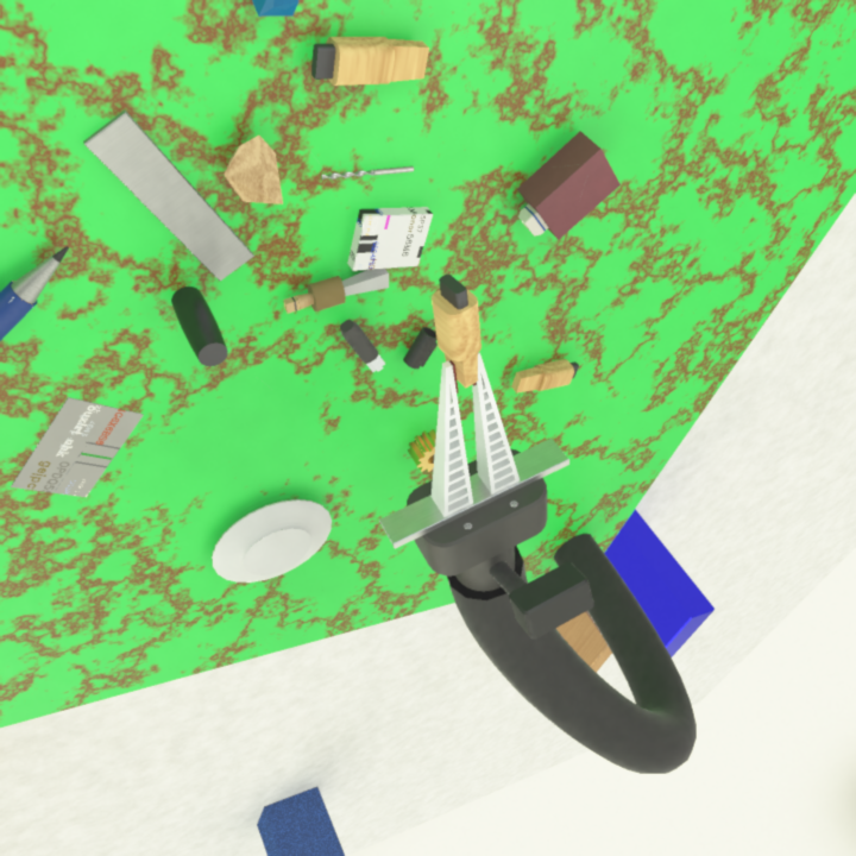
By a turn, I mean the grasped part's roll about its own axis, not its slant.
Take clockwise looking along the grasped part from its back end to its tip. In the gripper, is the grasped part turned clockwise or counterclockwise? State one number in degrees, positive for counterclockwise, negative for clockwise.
-8
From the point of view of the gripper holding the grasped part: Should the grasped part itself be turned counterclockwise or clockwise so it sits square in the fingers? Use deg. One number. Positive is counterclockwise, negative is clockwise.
8
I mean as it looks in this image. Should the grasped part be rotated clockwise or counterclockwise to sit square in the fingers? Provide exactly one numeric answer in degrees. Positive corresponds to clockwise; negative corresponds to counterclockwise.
8
